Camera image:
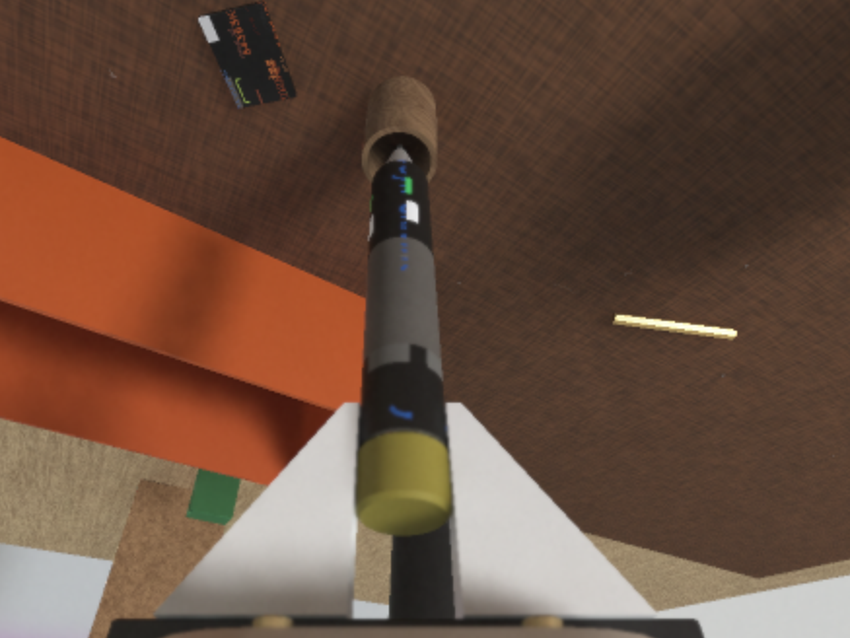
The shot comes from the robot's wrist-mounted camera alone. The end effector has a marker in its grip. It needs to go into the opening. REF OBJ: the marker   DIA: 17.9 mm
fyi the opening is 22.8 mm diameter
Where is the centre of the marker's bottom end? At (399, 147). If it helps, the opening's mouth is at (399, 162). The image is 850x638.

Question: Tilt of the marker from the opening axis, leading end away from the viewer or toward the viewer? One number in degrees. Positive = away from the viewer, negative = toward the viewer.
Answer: 5
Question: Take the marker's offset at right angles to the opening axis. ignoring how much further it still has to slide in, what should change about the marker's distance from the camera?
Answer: make it farther
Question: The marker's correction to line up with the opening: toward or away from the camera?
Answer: Away
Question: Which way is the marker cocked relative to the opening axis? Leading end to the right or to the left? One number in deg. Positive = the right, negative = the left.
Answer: -2
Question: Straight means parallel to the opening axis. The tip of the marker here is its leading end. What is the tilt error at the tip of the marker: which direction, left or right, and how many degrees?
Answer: Left, 2°
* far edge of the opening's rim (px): (397, 189)
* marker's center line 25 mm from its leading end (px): (399, 186)
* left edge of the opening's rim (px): (367, 160)
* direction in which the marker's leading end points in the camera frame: [0.00, -0.77, 0.63]
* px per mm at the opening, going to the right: 2.8
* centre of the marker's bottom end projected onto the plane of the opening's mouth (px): (399, 146)
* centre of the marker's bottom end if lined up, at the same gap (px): (399, 162)
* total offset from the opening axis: 6.0 mm
